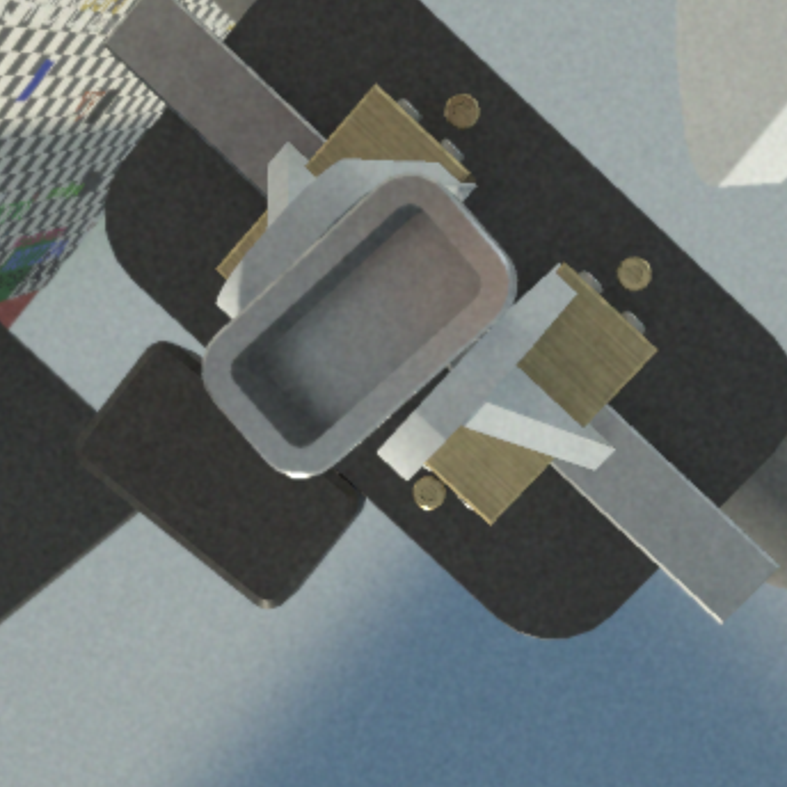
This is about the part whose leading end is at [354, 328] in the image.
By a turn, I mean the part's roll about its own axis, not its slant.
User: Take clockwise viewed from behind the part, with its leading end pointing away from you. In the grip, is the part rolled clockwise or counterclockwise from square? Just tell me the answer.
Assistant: counterclockwise
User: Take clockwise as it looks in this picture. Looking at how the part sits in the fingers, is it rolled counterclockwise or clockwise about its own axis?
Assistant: clockwise
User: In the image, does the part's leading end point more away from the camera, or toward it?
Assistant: toward
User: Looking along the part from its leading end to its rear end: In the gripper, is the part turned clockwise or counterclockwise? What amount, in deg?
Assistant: 6 degrees clockwise
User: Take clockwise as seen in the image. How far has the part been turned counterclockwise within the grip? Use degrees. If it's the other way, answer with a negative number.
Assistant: -6
